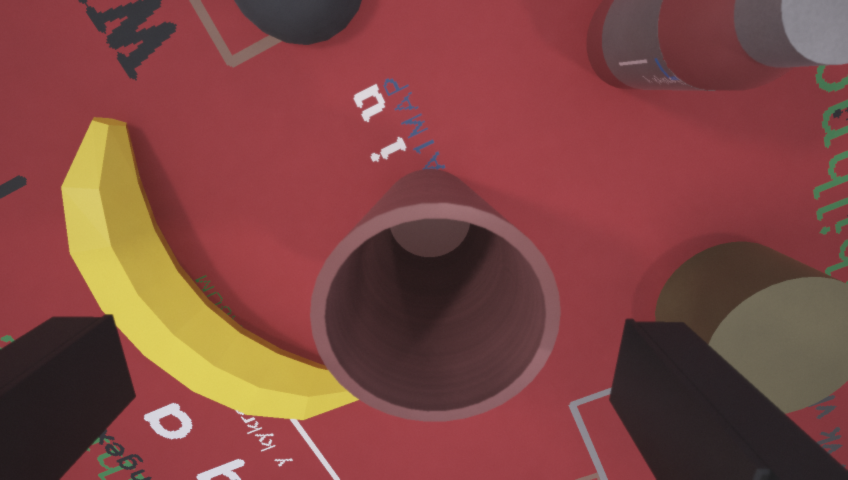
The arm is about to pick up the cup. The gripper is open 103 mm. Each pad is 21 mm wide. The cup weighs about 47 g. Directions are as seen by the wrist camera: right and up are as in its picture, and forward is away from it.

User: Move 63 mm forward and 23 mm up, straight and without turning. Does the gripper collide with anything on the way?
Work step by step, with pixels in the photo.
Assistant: Path of the gripper's tip: (372, 358) to (393, 244)
Height above the table: 103 mm to 36 mm
Nothing is in the way.
Answer: No

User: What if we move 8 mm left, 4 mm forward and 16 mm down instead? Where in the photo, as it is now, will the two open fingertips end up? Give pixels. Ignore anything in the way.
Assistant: (100, 422) and (569, 426)

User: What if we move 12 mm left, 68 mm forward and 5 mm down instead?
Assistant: (224, 318) and (500, 321)

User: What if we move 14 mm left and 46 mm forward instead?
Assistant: (185, 316) and (507, 319)

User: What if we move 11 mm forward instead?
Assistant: (159, 343) and (594, 347)
